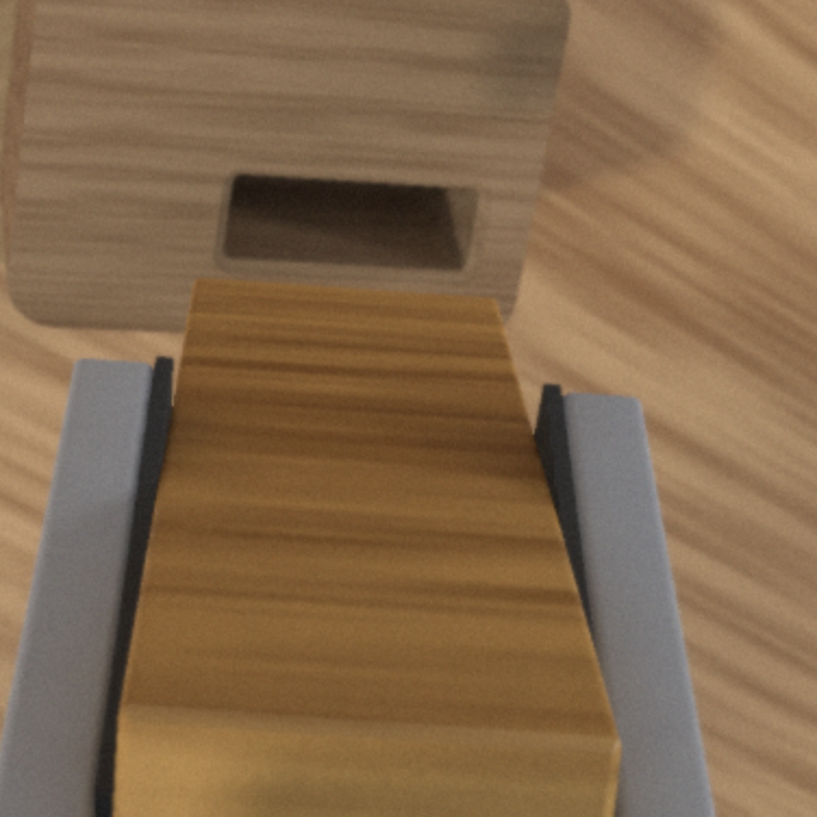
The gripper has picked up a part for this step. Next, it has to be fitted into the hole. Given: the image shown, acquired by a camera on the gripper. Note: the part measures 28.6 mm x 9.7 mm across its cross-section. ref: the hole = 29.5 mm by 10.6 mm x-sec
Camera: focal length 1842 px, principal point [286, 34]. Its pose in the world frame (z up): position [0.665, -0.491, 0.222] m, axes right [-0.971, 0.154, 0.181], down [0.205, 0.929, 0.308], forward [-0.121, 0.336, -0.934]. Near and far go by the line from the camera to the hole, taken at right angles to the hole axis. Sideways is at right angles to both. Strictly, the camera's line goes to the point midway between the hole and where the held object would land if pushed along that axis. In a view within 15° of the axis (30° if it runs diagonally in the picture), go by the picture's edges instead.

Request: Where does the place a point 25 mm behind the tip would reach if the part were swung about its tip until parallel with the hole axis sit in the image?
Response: [405, 473]
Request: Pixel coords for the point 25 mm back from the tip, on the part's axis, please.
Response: [347, 448]
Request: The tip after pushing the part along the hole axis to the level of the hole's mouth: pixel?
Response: [274, 184]
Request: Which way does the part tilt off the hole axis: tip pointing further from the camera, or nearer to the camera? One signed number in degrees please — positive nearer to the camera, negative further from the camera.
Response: -10
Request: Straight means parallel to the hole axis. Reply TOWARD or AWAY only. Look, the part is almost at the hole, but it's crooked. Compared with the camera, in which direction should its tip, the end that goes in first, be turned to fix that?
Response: TOWARD
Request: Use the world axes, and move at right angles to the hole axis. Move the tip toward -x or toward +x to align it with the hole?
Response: -x
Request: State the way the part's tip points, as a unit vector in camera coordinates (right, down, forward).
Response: [0.01, -0.22, 0.98]
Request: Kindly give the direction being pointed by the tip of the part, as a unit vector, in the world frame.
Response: [-0.17, 0.13, -0.98]
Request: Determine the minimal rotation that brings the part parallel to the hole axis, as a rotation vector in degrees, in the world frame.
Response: [-7, -10, 0]
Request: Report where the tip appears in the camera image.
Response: [341, 333]
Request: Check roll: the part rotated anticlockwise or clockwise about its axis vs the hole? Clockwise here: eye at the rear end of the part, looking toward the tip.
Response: Anticlockwise
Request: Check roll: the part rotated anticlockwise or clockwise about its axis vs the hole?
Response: Anticlockwise
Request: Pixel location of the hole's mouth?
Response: [354, 227]
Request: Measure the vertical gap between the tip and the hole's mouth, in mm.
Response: 36.8 mm
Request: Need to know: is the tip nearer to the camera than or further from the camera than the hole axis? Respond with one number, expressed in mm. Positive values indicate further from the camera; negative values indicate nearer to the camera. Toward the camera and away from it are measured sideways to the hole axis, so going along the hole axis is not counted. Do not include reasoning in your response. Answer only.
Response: -9.5
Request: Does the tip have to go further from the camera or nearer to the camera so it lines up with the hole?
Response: Further
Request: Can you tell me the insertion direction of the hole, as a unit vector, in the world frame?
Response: [0.00, 0.00, -1.00]
